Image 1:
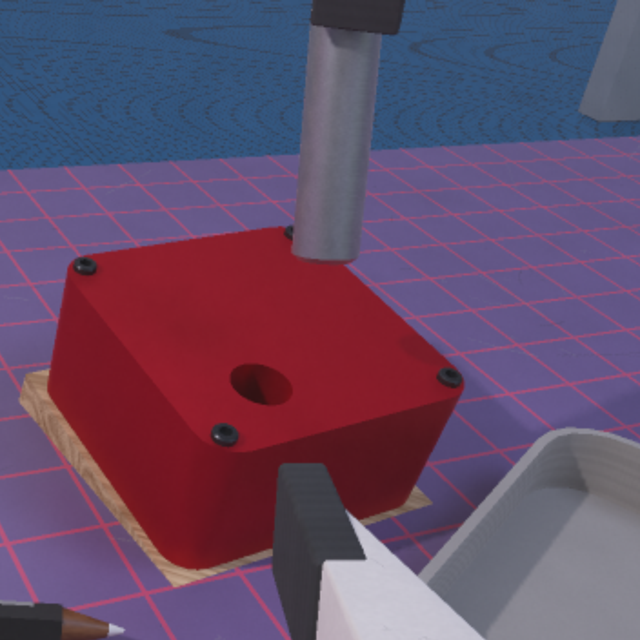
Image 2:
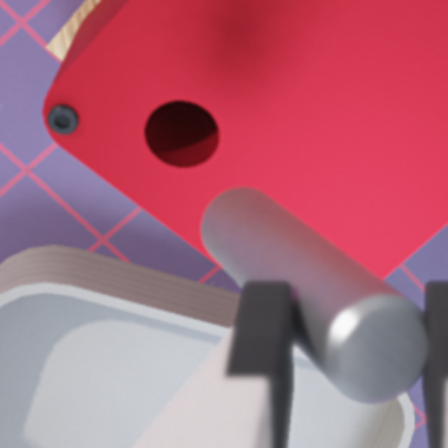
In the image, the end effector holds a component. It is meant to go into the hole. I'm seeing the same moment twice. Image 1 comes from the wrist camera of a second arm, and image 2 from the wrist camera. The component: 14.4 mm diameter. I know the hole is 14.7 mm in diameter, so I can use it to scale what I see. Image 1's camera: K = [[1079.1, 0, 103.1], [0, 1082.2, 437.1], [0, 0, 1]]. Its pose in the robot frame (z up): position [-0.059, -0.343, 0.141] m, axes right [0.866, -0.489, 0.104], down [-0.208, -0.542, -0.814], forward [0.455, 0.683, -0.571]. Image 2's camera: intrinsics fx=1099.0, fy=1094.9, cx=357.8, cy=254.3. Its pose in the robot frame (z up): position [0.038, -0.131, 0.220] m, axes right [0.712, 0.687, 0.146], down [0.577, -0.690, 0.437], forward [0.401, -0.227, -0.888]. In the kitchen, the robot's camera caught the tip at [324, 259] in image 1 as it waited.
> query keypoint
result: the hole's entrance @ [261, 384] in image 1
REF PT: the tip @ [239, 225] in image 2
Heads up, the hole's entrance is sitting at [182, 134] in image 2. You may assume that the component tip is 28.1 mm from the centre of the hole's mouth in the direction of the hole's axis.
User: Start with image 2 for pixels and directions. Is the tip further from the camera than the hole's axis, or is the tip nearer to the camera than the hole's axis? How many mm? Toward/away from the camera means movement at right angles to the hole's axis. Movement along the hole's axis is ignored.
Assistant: Further, 2.0 mm

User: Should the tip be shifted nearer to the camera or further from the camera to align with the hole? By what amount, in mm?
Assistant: Nearer, 2.0 mm

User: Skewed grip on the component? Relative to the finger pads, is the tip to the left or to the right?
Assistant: Left

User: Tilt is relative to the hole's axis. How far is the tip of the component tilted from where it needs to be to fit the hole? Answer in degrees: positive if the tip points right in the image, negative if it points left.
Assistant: -16°

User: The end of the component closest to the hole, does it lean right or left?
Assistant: It leans left.

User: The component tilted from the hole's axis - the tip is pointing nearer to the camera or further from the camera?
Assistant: Further

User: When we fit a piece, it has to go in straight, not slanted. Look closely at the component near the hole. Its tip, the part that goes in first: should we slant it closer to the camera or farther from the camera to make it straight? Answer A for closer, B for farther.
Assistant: A

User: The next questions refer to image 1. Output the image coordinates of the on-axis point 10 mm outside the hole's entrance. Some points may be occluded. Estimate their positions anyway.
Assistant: [273, 349]

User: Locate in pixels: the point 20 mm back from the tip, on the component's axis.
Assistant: [333, 165]

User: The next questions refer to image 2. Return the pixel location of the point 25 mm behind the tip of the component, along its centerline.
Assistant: [283, 264]

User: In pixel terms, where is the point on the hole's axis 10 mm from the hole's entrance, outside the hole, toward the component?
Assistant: [177, 157]

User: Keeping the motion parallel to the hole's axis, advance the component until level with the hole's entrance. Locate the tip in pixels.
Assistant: [245, 153]

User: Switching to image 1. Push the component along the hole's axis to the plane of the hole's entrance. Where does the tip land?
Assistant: [288, 360]
